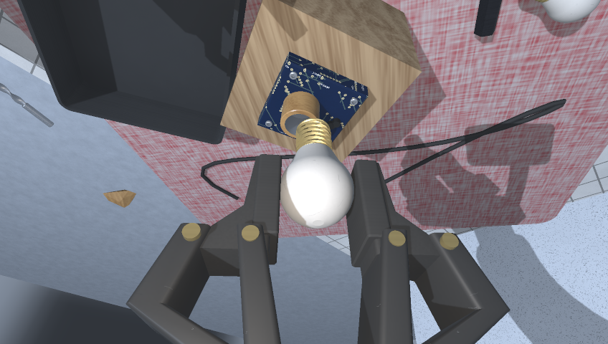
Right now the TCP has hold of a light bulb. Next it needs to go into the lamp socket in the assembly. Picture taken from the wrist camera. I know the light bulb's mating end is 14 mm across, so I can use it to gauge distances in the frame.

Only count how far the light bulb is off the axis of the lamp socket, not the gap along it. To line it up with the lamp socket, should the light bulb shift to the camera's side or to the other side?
the other side
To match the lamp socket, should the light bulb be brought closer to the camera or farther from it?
Farther
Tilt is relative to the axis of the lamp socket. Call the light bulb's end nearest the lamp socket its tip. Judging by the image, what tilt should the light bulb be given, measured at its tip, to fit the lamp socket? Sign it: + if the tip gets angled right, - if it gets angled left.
4°
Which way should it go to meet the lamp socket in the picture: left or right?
Left
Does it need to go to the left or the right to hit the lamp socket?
left
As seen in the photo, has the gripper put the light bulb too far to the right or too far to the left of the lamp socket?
It has put it too far to the right.
